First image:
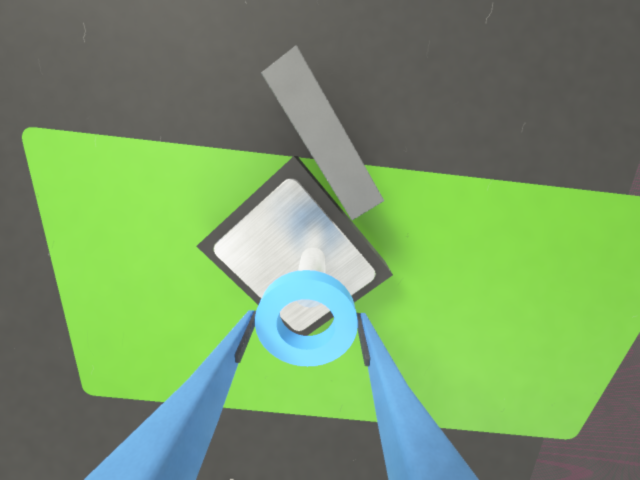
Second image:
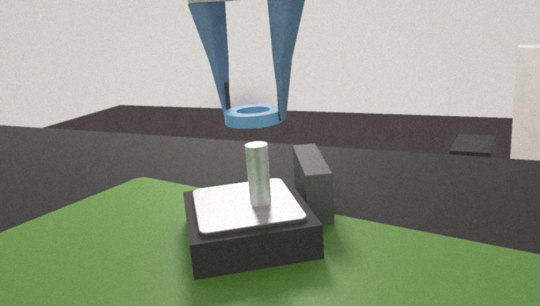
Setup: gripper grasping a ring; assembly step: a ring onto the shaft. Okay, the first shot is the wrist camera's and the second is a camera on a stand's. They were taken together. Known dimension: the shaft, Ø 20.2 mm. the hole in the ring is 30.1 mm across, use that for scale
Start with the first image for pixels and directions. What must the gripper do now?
It's lined up and straight, so push it straight on.
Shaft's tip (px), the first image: (309, 293)
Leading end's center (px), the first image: (307, 313)
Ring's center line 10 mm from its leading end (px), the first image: (306, 324)
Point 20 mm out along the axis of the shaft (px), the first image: (307, 312)
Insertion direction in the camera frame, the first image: [0.01, -0.31, 0.95]
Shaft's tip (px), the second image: (256, 144)
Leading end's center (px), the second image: (254, 121)
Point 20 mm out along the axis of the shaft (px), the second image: (254, 122)
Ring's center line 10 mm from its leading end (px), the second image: (253, 110)
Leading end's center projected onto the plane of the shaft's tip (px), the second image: (256, 144)
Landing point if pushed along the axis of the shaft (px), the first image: (309, 293)
